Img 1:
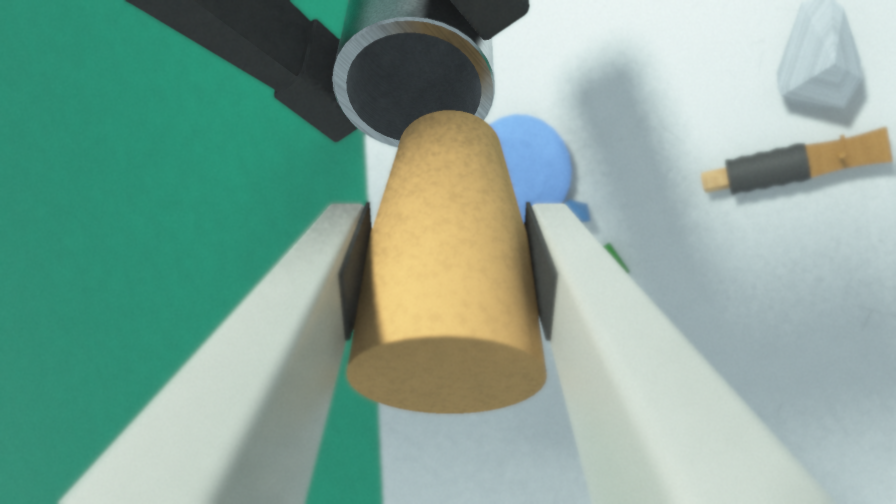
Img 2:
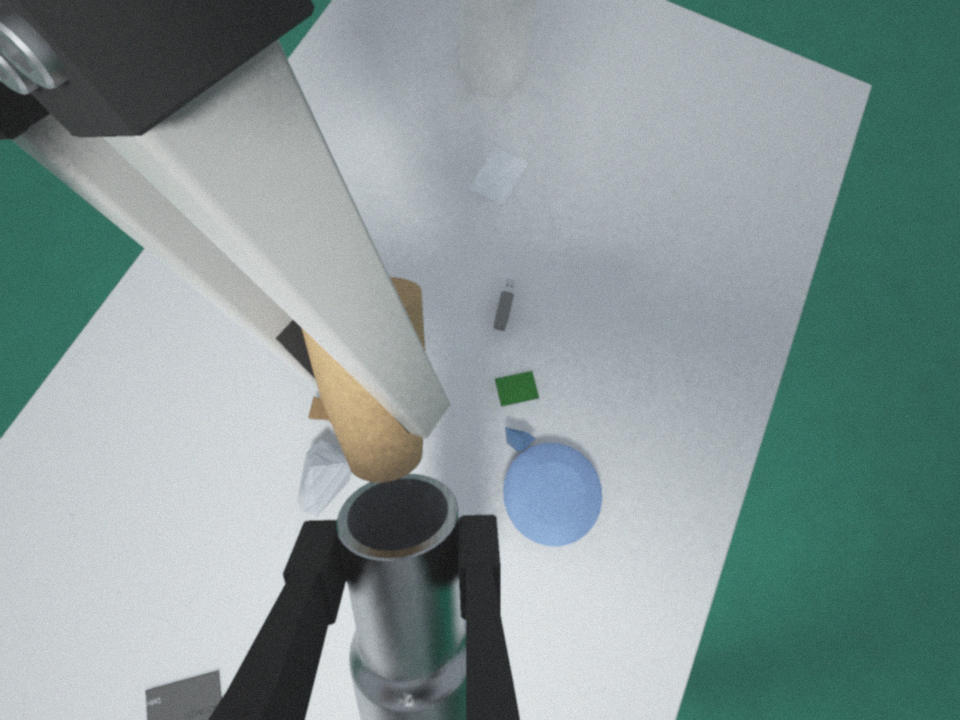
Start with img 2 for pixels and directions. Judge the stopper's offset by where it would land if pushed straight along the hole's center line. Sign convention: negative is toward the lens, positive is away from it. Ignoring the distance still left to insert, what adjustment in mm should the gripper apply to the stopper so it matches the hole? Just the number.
-8.1
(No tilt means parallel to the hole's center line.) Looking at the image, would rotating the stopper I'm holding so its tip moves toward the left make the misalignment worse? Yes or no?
No
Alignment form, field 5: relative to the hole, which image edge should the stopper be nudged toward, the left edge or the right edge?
Right edge
